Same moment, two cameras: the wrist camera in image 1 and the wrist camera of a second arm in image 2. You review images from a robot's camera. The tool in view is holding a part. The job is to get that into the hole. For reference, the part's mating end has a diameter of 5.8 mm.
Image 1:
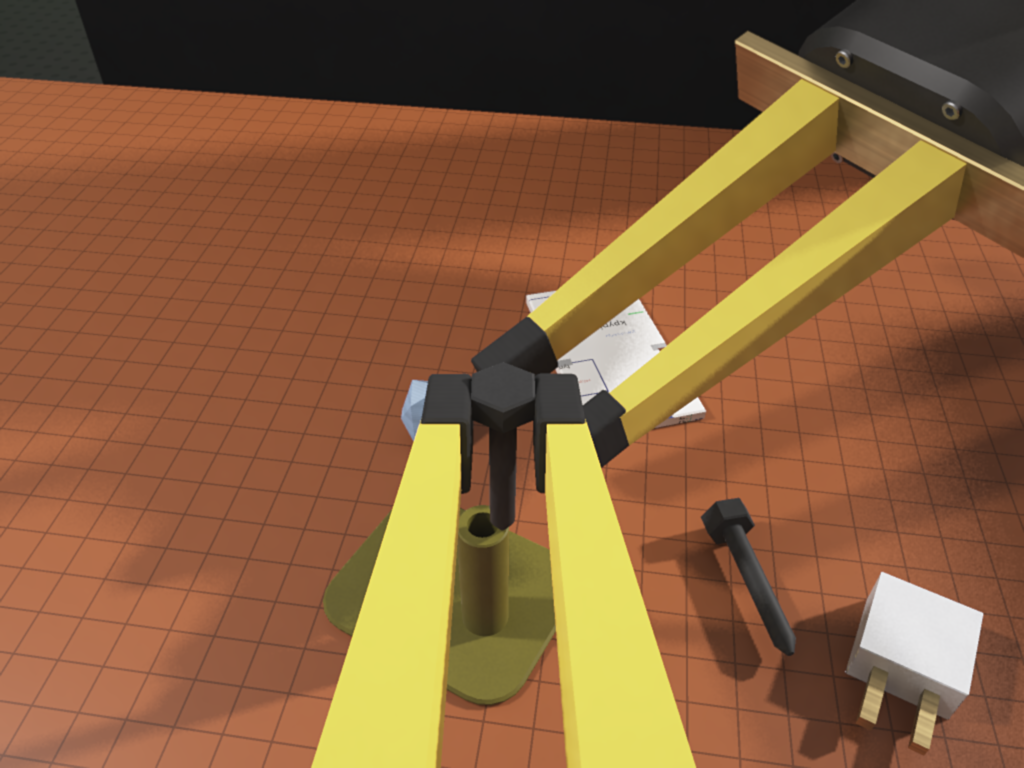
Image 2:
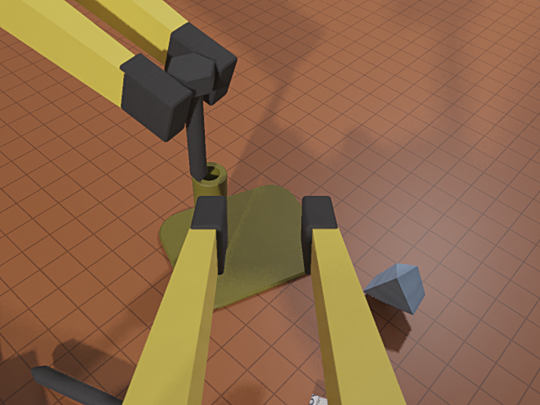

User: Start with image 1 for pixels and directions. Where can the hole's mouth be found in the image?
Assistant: x=482, y=524
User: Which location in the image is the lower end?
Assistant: x=502, y=527
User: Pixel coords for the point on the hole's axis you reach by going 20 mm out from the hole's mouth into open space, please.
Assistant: x=481, y=468
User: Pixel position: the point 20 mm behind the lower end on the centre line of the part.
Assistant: x=502, y=470
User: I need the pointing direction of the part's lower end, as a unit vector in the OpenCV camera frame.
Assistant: [-0.01, 0.73, 0.69]
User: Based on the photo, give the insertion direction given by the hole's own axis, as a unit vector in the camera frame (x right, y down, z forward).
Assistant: [-0.01, 0.73, 0.69]
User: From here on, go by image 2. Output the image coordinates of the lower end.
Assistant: x=199, y=179
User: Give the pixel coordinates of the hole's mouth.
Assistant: x=209, y=173
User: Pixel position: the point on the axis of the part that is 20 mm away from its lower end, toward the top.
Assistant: x=195, y=134
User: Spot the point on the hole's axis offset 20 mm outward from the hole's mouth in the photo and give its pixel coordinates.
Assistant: x=207, y=128
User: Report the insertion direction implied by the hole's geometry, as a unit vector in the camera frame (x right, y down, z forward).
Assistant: [-0.04, 0.68, 0.73]
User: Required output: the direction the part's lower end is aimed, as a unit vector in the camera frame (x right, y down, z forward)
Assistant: [-0.04, 0.68, 0.73]
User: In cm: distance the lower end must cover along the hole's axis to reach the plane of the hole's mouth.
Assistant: 0.0 cm
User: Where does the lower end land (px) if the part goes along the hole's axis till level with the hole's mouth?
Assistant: x=199, y=179
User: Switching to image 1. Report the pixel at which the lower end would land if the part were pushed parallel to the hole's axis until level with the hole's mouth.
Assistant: x=502, y=527
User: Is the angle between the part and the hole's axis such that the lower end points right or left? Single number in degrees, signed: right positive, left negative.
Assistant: 0
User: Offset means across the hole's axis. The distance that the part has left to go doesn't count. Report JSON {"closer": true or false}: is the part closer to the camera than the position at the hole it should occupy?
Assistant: {"closer": true}
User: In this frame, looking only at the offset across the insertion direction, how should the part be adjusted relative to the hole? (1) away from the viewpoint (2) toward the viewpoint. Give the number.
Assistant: 1
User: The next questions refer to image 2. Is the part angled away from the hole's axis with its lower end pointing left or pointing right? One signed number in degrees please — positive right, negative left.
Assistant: 0
